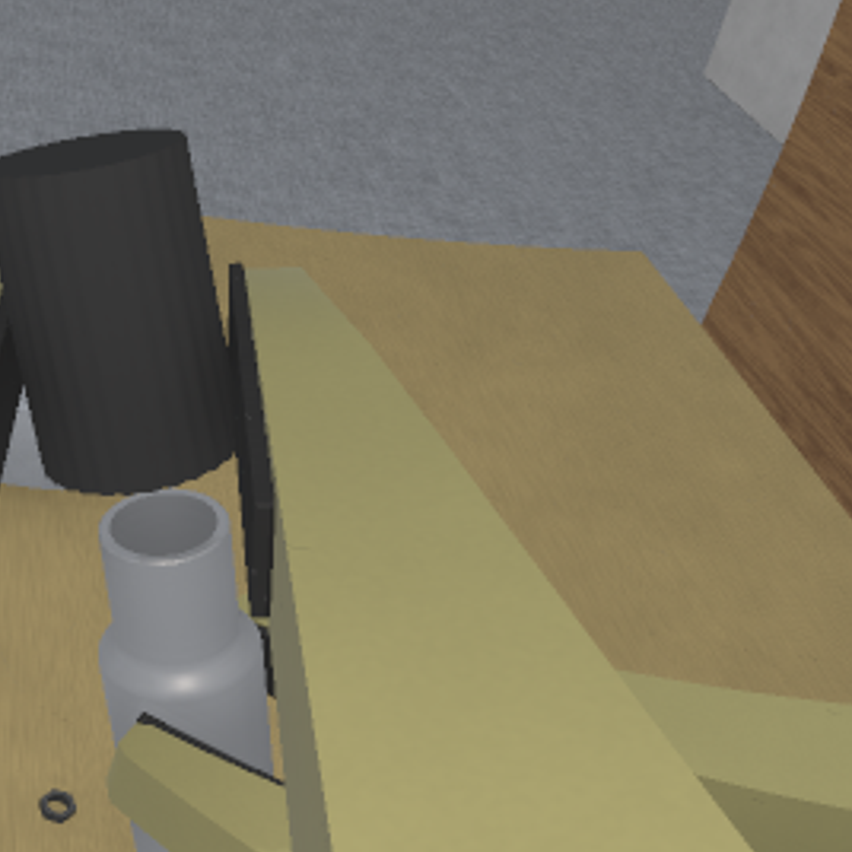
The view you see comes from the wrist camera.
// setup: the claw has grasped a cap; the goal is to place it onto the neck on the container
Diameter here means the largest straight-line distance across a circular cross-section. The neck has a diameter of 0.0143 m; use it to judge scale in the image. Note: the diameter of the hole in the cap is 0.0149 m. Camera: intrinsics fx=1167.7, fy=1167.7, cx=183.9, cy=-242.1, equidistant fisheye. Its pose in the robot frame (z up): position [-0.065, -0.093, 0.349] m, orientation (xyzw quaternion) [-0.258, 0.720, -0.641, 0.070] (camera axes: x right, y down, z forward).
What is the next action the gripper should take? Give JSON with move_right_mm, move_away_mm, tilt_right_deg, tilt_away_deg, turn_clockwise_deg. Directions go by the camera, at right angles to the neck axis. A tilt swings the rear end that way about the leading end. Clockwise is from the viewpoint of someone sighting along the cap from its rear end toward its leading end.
{"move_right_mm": 1.1, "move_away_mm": 12.2, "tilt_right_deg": 5, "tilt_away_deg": -10, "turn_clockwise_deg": 0}

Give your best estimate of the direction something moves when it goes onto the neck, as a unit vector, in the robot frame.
[-0.35, 0.00, -0.94]

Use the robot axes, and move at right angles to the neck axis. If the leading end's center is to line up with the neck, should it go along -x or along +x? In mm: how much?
+x, 5.4 mm

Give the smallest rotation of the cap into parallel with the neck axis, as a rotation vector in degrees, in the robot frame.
[-5, -9, 2]

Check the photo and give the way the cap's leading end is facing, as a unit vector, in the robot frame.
[-0.49, 0.10, -0.86]

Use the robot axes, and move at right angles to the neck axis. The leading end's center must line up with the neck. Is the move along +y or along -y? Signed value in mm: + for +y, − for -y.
-10.8
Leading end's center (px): (143, 450)
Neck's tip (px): (163, 523)
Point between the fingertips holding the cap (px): (127, 311)
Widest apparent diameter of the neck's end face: 132 px
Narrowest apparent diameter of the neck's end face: 75 px
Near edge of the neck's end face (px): (168, 562)
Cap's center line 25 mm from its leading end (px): (91, 202)
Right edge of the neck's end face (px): (229, 515)
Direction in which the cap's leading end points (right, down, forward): [0.18, 0.97, -0.16]
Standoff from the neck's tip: 18.7 mm
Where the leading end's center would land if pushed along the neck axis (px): (162, 593)
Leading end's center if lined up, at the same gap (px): (146, 386)
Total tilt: 10.8°
